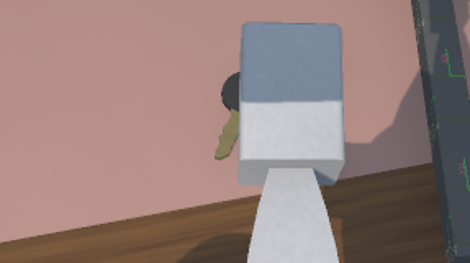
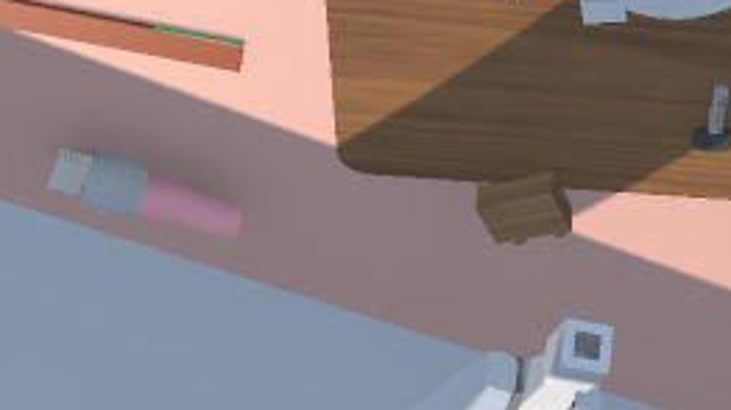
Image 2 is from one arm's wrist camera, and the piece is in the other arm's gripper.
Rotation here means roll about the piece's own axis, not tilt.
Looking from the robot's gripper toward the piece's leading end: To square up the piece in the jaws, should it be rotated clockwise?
No

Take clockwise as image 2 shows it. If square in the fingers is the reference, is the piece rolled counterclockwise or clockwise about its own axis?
Counterclockwise
